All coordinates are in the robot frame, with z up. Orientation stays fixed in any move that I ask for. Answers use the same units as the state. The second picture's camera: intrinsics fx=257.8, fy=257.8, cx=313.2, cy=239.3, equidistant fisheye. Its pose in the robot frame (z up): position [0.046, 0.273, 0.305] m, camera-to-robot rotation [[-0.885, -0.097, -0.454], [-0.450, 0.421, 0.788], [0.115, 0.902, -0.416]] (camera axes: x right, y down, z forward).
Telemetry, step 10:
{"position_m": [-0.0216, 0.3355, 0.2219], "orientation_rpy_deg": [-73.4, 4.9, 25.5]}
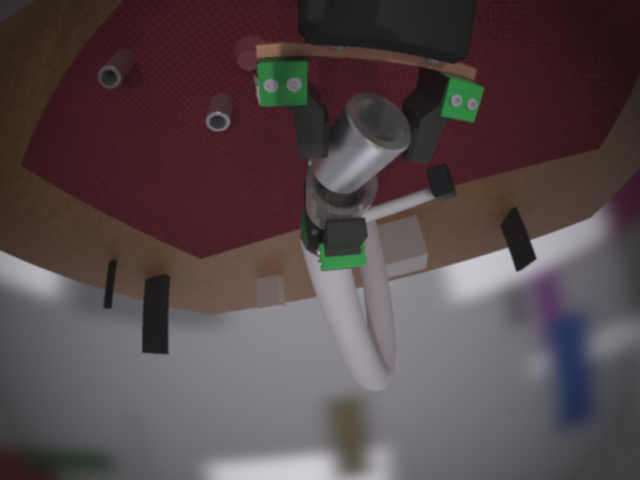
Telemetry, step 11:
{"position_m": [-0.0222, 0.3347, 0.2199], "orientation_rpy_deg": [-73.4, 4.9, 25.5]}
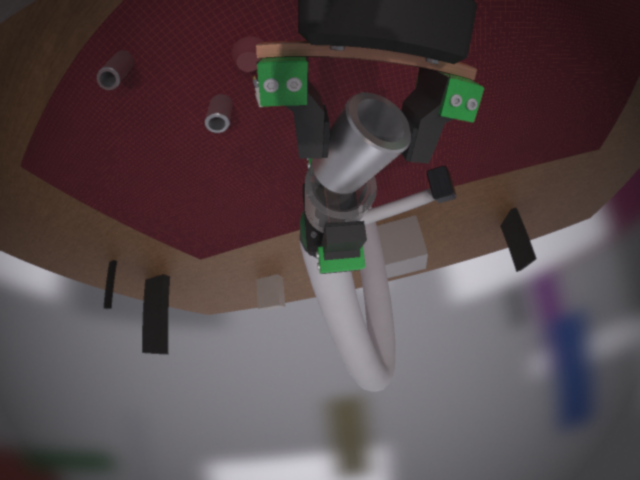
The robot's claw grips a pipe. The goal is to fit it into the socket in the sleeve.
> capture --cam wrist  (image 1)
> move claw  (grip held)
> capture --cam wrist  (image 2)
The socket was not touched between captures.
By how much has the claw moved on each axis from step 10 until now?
[-0.0006, -0.0008, -0.0020]
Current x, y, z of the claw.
[-0.0222, 0.3347, 0.2199]
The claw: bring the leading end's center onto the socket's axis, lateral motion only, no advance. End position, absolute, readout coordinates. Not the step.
[-0.0248, 0.3344, 0.2237]
